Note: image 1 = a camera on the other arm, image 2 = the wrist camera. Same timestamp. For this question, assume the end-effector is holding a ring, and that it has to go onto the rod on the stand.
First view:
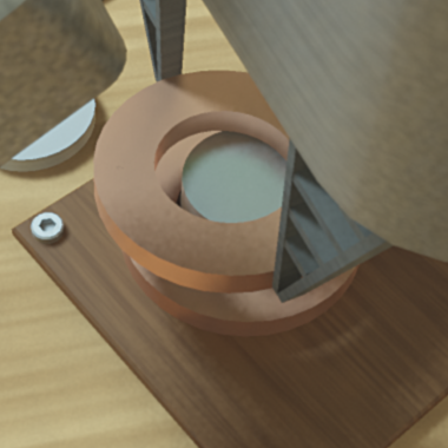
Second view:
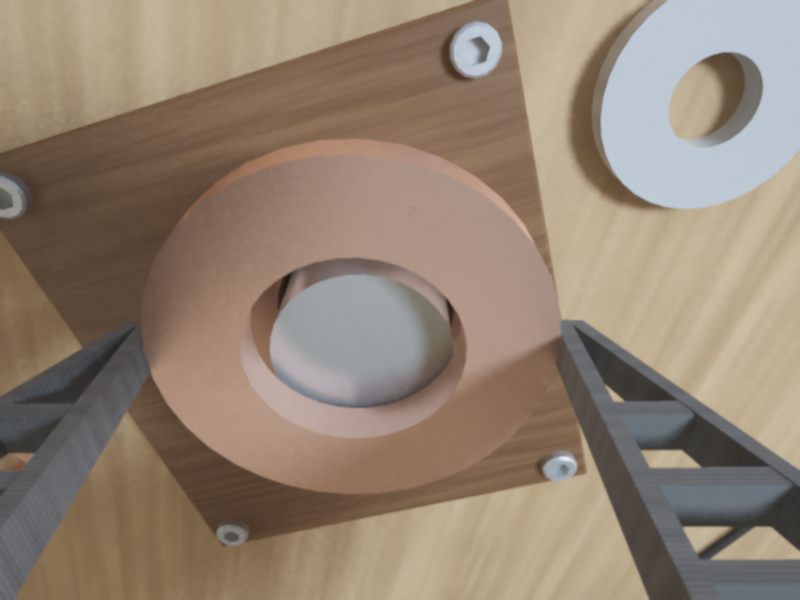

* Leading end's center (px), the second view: [356, 330]
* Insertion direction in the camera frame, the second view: [-0.01, -0.50, 0.87]
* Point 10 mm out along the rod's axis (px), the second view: [357, 403]

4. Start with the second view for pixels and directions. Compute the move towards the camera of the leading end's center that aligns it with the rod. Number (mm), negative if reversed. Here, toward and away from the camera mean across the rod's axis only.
-4.9

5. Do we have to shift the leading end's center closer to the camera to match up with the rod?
No
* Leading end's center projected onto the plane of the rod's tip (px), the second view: [357, 325]
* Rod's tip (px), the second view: [362, 355]
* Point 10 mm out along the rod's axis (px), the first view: [250, 145]
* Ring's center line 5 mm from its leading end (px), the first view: [226, 167]

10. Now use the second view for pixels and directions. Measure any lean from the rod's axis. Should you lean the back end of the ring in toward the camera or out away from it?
toward
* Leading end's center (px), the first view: [224, 183]
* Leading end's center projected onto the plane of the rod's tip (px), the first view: [224, 187]
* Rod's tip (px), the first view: [246, 177]
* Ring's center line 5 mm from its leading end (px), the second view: [355, 353]

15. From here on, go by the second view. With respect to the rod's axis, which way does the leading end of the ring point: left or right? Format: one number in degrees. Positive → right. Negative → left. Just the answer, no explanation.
-2

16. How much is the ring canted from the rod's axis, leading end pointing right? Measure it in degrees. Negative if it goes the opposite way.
-2

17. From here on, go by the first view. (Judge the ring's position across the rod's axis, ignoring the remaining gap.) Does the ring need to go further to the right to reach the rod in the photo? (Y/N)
Y
